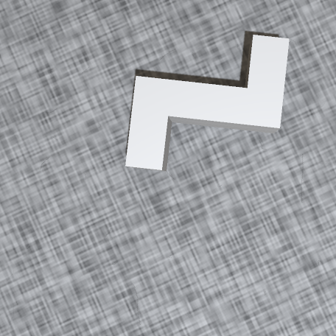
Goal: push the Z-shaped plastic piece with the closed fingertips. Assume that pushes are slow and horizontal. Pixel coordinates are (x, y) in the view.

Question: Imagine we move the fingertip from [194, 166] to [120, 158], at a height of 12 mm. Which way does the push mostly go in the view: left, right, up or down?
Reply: left

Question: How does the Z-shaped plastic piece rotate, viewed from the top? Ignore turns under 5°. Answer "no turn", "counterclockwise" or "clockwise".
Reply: clockwise
